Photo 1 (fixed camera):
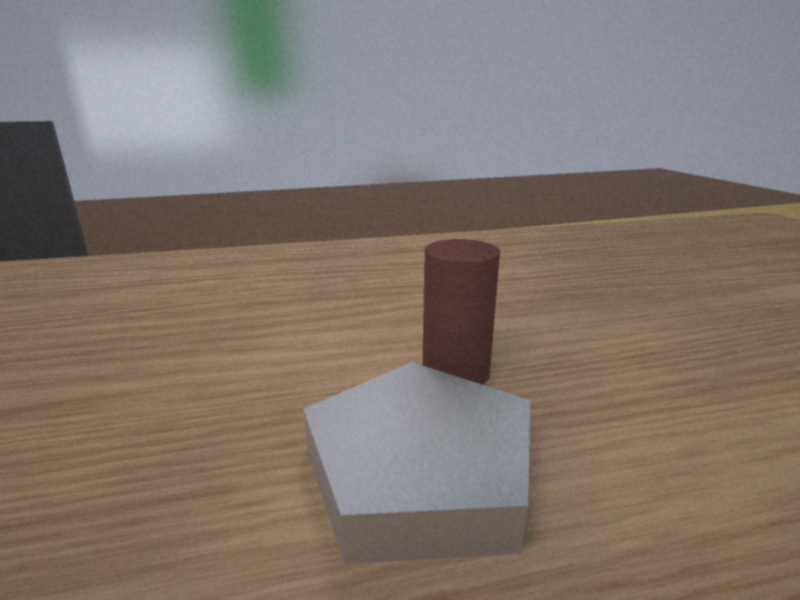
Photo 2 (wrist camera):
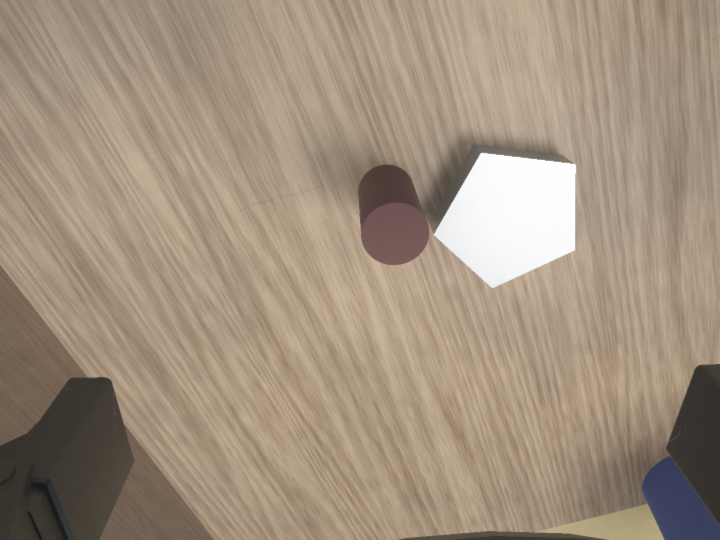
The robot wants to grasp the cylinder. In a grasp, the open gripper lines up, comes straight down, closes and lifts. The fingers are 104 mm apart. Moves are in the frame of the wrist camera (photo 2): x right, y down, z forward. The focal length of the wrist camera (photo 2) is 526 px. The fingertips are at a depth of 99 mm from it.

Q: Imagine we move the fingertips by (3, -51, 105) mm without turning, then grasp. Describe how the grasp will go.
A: It's held firmly, and lifts cleanly.

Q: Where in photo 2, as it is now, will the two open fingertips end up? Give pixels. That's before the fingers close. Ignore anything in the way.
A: (253, 210) and (522, 207)

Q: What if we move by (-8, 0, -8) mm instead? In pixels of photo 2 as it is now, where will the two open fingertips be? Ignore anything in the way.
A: (54, 435) and (658, 421)

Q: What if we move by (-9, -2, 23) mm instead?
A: (130, 385) and (582, 375)

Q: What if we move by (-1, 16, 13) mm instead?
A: (147, 481) and (637, 468)

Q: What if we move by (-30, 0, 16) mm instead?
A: (18, 400) and (499, 390)
